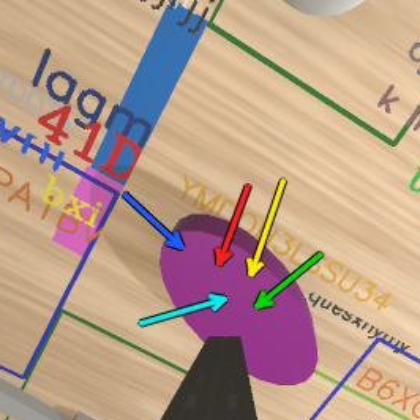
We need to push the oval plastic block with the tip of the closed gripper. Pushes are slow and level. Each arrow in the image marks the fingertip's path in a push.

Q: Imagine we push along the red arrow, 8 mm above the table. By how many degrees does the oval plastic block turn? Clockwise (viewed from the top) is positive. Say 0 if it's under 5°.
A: -19
